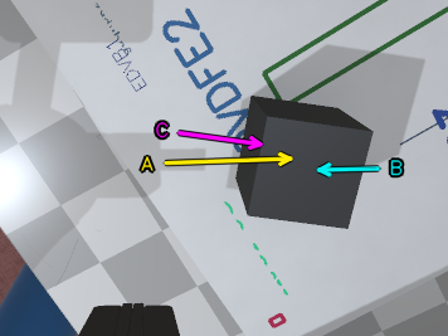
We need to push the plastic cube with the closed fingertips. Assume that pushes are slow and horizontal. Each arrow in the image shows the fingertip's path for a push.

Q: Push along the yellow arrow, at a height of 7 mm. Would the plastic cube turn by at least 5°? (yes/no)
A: yes
